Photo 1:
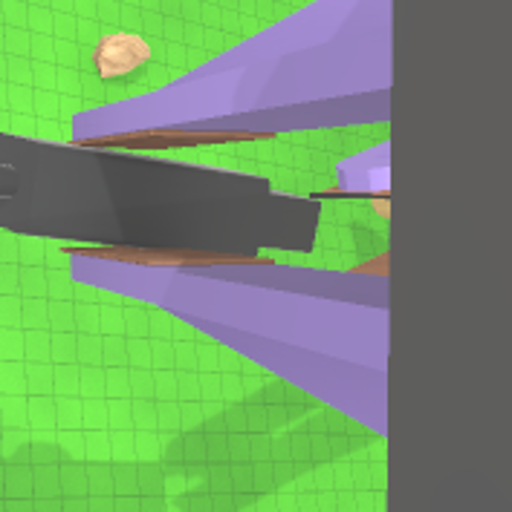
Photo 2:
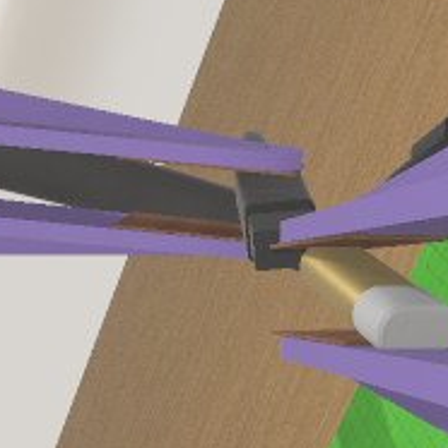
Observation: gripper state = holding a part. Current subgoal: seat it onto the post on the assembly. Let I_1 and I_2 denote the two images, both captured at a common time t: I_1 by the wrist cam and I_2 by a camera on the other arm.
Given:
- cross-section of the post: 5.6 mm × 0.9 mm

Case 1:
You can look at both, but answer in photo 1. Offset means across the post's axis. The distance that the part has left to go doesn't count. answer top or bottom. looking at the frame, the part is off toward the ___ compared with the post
bottom
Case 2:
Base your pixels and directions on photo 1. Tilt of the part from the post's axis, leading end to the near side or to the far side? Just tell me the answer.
near side
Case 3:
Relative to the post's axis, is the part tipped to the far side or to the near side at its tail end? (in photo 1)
far side
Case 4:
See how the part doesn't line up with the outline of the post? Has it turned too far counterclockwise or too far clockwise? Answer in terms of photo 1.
clockwise
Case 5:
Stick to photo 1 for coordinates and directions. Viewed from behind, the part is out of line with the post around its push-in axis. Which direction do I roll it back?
Counterclockwise
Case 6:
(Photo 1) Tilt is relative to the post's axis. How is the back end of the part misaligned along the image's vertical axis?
Tilted up
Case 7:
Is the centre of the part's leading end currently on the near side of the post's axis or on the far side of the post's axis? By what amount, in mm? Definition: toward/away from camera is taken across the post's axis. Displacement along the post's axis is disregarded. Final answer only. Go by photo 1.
0.0 mm
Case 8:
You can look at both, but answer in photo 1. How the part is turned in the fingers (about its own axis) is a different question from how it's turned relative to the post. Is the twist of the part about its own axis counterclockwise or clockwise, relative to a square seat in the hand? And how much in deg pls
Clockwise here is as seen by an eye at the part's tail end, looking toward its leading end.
clockwise, 9 degrees
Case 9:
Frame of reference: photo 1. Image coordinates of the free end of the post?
(323, 195)
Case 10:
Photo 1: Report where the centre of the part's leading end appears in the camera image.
(291, 220)
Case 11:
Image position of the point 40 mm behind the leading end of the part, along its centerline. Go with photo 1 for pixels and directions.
(71, 190)
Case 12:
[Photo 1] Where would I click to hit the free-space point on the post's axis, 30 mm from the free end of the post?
(189, 194)
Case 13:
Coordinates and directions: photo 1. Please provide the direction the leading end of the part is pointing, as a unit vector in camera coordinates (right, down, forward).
[0.85, 0.10, 0.51]
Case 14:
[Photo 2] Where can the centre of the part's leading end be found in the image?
(287, 249)
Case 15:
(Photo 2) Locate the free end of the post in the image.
(300, 238)
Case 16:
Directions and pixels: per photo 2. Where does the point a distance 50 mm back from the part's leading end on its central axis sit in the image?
(264, 178)
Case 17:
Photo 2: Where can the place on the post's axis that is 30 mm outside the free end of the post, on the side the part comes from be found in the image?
(259, 206)
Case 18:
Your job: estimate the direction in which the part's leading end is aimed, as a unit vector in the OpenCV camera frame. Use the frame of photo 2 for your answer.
[0.10, 0.38, -0.92]
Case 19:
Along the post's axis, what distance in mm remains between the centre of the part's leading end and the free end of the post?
7.6 mm
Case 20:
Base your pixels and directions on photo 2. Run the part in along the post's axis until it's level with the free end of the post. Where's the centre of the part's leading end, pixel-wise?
(298, 258)
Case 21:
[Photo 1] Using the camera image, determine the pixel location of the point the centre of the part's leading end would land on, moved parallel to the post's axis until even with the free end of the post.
(323, 220)
